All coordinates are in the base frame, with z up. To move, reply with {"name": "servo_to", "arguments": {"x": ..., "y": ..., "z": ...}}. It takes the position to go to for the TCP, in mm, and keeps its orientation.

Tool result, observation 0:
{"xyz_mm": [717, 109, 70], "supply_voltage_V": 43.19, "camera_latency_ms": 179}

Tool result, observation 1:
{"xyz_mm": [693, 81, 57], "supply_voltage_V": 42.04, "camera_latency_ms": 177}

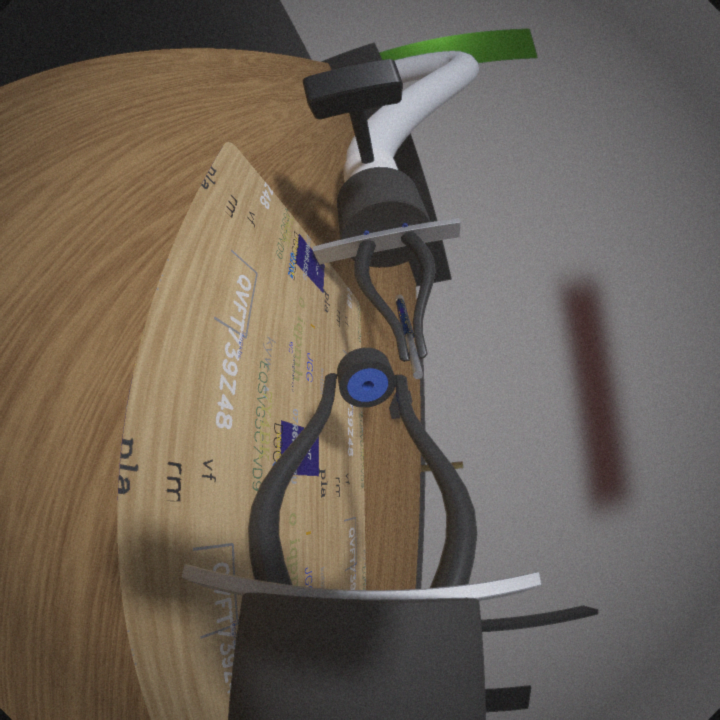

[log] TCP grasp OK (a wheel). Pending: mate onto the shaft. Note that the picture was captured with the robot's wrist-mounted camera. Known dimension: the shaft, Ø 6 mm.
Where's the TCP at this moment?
[693, 81, 57]

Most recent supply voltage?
42.04 V

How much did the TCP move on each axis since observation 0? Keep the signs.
[-24, -28, -13]
